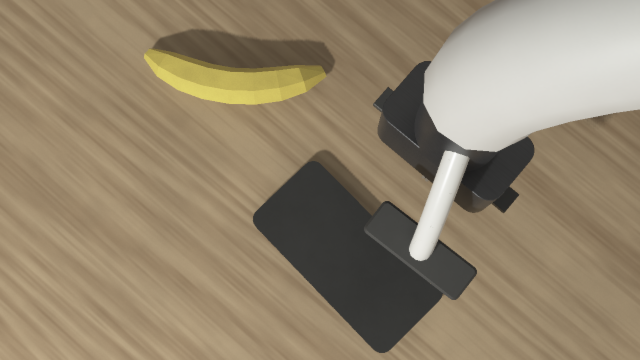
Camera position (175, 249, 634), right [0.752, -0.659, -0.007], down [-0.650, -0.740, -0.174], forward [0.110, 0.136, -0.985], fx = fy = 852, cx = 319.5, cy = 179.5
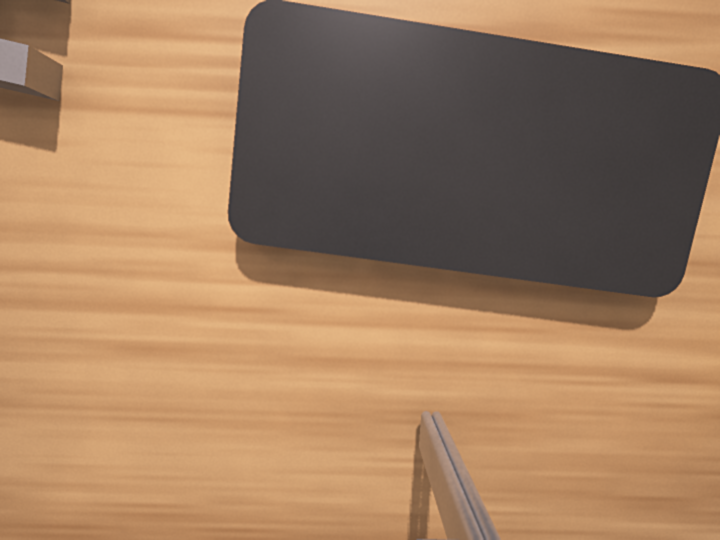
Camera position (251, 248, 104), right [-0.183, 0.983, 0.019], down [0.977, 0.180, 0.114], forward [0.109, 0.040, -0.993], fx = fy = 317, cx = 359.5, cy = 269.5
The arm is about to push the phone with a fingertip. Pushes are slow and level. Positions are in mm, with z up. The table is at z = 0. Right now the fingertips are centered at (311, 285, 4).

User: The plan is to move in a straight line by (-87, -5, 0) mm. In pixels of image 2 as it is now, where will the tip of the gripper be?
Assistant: (470, 163)

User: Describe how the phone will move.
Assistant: It slides along with almost no turn.
